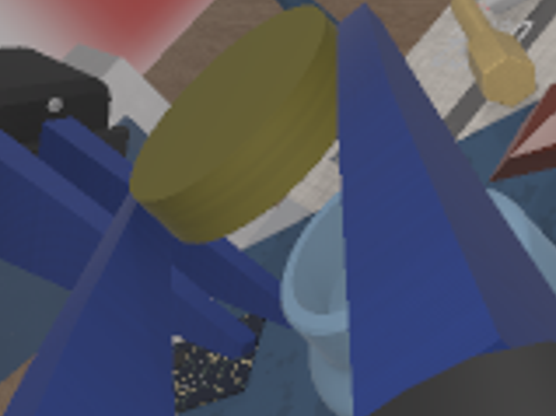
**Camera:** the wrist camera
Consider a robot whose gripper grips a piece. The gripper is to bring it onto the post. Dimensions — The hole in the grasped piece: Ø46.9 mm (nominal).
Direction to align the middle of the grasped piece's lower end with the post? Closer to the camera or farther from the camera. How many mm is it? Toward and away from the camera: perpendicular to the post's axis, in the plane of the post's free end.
Farther, 6.0 mm

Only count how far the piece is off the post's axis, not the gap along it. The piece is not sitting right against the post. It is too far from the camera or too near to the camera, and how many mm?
Too near to the camera, by 6.0 mm.

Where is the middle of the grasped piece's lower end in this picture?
(265, 139)

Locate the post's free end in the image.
(358, 238)

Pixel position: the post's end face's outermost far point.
(325, 204)

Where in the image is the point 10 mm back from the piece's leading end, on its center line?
(231, 105)

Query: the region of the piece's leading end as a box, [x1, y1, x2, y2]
[172, 46, 365, 244]

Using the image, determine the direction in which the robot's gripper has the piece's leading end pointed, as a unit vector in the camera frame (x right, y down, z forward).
[0.66, 0.71, 0.24]

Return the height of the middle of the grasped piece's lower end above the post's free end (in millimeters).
33.3 mm

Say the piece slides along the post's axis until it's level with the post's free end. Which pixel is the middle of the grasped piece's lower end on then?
(372, 246)

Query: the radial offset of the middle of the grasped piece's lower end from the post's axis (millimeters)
6.1 mm
